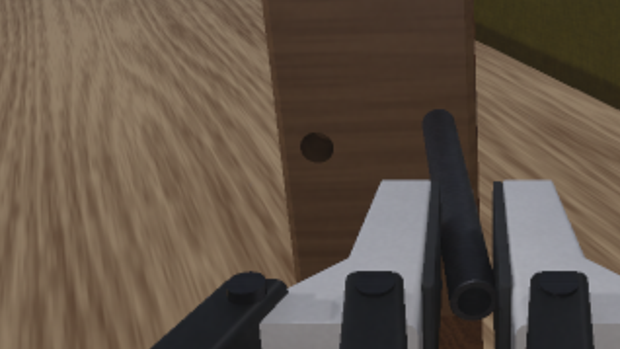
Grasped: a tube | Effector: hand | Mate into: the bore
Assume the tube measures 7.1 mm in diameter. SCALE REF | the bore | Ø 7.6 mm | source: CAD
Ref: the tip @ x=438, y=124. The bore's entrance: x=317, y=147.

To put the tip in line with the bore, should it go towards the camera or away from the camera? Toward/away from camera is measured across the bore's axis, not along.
away
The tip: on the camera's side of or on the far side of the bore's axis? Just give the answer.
camera's side
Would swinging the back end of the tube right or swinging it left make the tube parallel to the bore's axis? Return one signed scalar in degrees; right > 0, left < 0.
-7
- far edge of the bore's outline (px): x=313, y=162
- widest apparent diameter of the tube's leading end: 33 px
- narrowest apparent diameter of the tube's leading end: 30 px
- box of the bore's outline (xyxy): [300, 132, 333, 162]
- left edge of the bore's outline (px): x=300, y=143
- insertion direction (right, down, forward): [0.00, -0.34, 0.94]
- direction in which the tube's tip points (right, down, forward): [-0.12, -0.37, 0.92]
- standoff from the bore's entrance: 9 mm
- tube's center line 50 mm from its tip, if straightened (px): x=427, y=250
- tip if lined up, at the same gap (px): x=309, y=163
